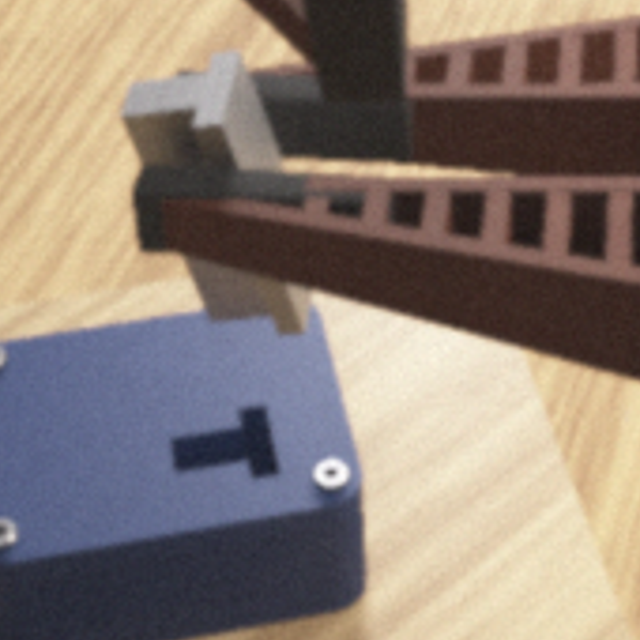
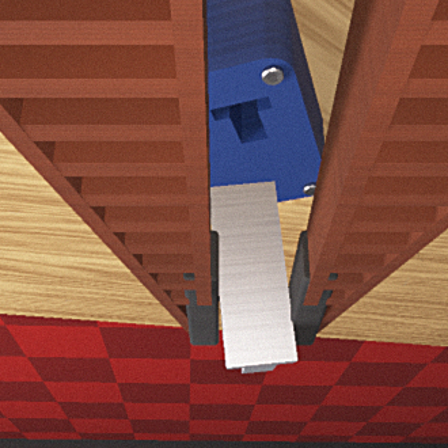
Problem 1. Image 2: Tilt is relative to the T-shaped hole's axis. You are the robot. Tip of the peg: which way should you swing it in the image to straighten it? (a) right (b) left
a

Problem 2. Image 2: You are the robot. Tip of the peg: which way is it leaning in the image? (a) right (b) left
b

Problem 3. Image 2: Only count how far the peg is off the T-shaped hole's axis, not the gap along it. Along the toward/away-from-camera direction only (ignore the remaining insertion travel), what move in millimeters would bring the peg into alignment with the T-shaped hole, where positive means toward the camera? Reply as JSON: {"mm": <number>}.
{"mm": -9}

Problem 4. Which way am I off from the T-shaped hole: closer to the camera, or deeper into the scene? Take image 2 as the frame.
Closer to the camera.

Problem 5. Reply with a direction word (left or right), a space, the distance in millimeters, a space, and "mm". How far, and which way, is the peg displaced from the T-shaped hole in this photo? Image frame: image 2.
left 2 mm

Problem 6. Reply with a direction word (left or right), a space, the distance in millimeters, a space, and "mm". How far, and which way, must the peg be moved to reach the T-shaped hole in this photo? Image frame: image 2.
right 2 mm

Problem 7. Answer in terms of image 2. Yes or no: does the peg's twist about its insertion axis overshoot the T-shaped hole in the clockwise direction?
Yes

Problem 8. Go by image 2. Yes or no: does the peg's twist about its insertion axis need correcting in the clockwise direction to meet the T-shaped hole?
No

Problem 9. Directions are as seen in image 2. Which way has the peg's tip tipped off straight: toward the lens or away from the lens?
Toward the lens, by 12°.

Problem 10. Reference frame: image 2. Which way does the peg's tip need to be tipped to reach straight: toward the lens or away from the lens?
Away from the lens, by 12°.
